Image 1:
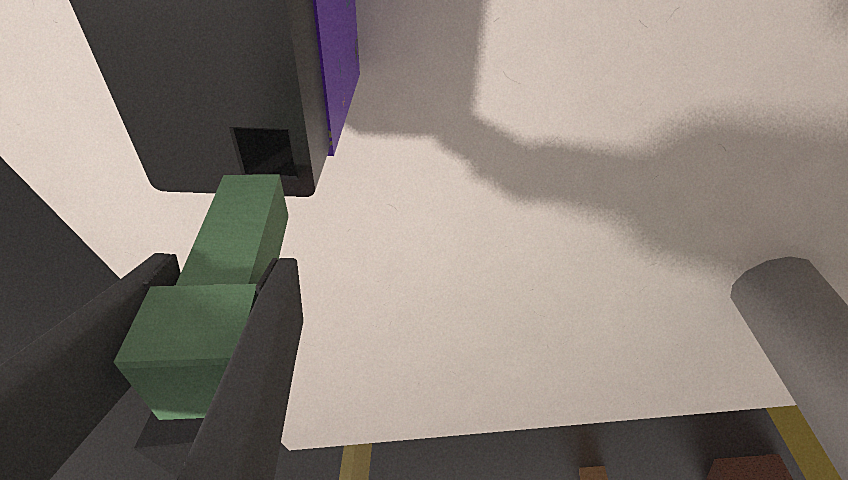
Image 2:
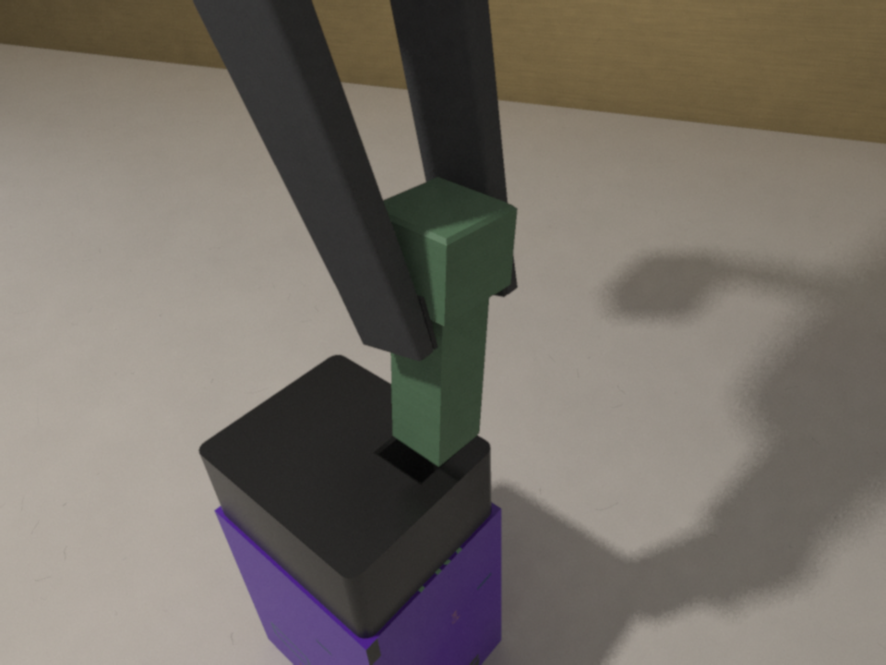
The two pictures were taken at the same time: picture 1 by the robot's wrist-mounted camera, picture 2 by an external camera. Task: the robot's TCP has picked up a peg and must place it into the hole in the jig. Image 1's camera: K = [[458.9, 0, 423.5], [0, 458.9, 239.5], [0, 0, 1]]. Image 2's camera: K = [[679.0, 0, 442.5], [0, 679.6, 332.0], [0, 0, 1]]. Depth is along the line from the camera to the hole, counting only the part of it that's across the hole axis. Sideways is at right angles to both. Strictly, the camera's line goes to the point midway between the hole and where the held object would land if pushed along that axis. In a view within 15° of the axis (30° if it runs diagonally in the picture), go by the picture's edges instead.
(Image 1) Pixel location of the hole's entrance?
(265,154)
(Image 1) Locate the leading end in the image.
(257,195)
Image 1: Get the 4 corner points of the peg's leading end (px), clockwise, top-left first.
(223,174), (279,173), (288,215), (237,216)
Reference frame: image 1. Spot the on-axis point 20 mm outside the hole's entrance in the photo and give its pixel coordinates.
(248,186)
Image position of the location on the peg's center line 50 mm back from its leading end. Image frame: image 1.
(221,307)
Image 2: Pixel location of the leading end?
(436,435)
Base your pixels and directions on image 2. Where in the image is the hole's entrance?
(419,448)
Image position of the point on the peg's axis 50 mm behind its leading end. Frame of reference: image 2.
(439,295)
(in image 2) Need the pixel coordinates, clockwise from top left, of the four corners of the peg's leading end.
(392,436), (434,406), (479,434), (438,467)
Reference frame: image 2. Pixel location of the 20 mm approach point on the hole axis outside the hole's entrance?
(414,403)
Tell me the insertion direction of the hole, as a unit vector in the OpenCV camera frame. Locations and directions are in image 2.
[0.05, 0.78, 0.62]
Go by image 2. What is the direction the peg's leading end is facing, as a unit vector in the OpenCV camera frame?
[-0.02, 0.81, 0.58]
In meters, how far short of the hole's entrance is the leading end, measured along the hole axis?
0.0129 m
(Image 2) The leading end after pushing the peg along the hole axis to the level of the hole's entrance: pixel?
(438,463)
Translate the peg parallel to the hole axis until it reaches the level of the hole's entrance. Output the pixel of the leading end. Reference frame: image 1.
(267,175)
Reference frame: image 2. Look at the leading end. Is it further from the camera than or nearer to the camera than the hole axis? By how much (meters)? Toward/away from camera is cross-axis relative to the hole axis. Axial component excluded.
nearer, 0.0071 m
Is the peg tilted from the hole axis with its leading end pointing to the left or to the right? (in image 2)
left
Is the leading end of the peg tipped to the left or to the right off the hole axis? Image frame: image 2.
left
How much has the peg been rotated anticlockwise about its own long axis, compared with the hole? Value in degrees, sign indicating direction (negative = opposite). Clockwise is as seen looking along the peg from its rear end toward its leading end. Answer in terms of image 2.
0.0
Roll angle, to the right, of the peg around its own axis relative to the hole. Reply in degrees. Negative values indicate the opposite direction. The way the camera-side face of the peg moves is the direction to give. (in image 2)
0.0
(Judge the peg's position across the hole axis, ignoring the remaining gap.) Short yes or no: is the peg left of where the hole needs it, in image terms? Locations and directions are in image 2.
No
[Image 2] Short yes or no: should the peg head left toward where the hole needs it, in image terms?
Yes
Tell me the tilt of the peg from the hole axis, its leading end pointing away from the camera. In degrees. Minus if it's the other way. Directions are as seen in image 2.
-2.3
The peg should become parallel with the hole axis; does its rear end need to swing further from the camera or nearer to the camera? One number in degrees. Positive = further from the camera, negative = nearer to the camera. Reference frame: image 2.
-2.3
